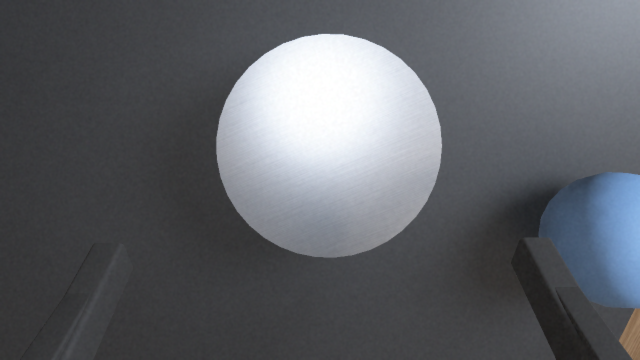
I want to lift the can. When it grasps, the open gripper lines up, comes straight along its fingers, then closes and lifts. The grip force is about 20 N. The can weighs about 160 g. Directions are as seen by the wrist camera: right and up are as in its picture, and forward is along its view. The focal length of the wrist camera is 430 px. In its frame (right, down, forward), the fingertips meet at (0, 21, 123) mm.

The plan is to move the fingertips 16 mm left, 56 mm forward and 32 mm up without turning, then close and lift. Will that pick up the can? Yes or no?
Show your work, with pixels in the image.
Open fingertips: (149, 154) and (414, 150)
Their height above the table: 19 mm
Way in: a finger hits the can at (432, 189).
Answer: No

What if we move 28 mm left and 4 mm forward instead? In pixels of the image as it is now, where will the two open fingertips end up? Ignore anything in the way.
(40, 253) and (413, 248)

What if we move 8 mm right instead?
(156, 255) and (541, 250)

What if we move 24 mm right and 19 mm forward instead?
(227, 245) and (561, 241)

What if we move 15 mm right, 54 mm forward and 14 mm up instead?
(223, 197) and (489, 194)

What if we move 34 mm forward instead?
(170, 239) and (472, 235)
